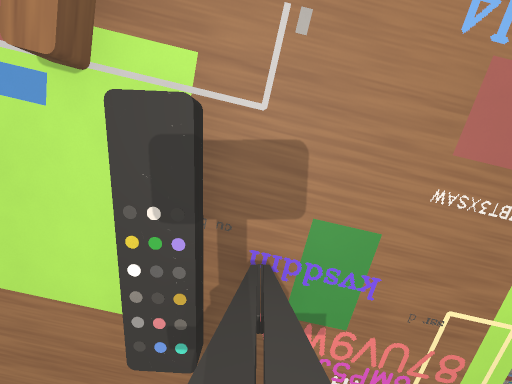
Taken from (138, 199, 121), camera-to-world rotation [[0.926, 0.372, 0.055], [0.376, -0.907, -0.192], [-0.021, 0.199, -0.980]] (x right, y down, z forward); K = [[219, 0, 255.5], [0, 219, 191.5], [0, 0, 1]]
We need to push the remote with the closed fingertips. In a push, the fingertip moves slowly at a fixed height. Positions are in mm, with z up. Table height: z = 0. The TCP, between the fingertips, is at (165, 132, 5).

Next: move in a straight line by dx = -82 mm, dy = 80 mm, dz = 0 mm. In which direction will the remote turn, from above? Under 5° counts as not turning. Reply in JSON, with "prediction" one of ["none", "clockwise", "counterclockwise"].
{"prediction": "counterclockwise"}

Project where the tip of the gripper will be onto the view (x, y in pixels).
(167, 78)

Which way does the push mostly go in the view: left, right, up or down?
up

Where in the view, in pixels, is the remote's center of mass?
(162, 243)

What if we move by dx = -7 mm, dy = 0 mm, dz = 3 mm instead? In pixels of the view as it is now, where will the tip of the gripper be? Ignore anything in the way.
(248, 271)

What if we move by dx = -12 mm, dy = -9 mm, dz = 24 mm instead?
(230, 307)
